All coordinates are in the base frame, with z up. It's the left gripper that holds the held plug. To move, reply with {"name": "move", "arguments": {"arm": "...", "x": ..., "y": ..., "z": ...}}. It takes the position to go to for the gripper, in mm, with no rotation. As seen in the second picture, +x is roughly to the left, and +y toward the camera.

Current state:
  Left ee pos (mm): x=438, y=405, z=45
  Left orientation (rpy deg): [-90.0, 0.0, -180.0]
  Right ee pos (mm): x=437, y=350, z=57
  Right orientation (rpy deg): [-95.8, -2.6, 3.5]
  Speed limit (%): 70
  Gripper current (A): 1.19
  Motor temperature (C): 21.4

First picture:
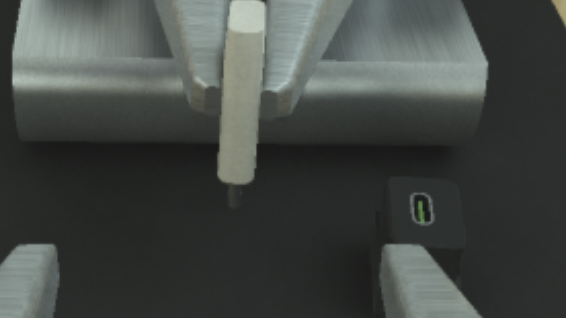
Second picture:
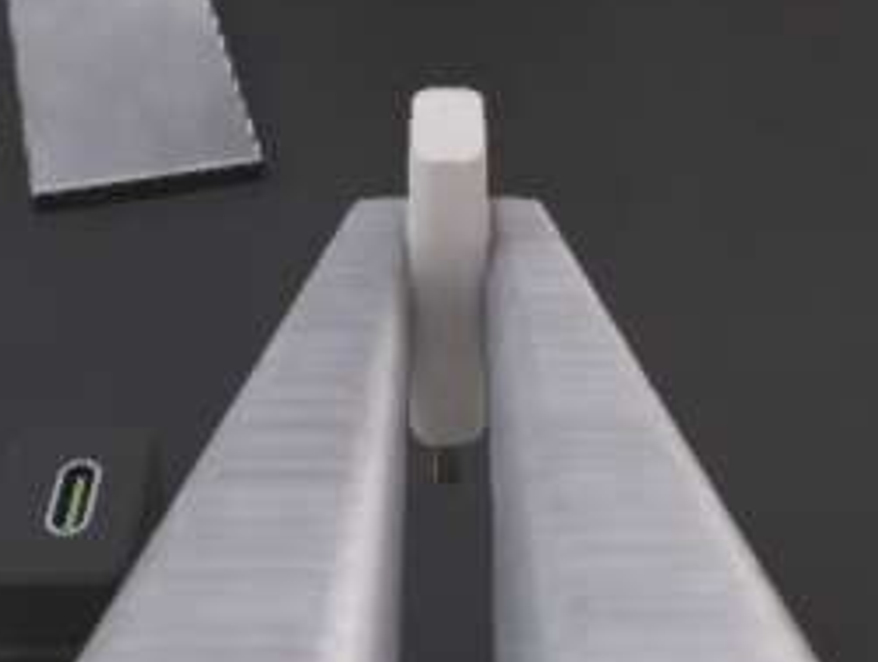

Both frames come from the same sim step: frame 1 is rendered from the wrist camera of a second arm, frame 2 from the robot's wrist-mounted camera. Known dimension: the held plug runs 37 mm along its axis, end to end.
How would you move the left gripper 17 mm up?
{"name": "move", "arguments": {"arm": "left", "x": 438, "y": 405, "z": 62}}
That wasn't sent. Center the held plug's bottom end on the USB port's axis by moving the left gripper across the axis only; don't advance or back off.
{"name": "move", "arguments": {"arm": "left", "x": 474, "y": 408, "z": 45}}
